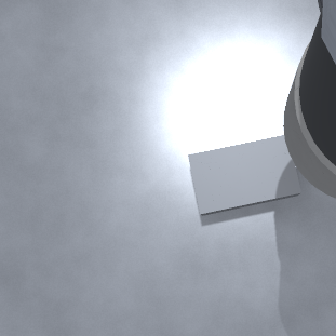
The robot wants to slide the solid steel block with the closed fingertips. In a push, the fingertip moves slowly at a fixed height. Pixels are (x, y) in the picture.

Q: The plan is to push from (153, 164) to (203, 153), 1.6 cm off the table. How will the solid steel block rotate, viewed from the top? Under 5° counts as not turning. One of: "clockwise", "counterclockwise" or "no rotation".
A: clockwise
